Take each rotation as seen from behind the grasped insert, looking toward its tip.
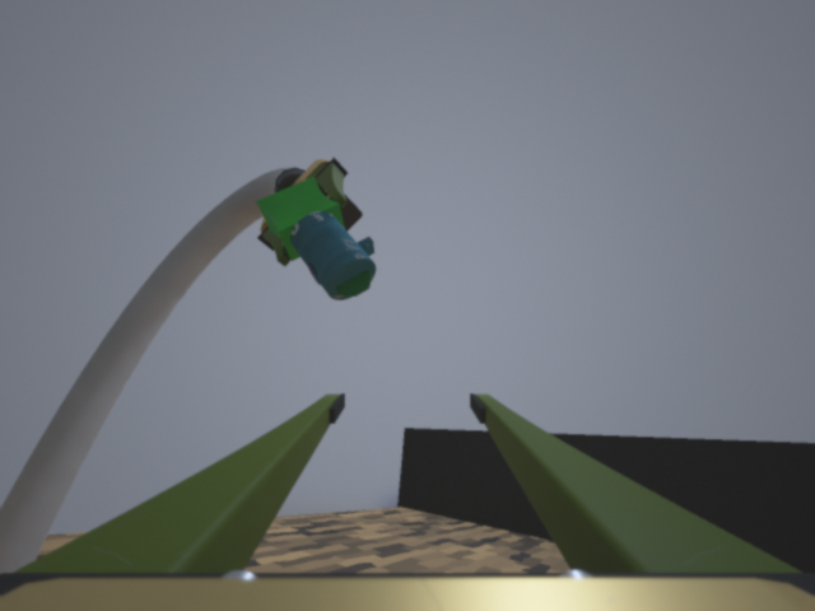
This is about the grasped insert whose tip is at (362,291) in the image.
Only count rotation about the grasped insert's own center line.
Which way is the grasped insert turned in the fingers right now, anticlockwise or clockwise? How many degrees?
26 degrees anticlockwise
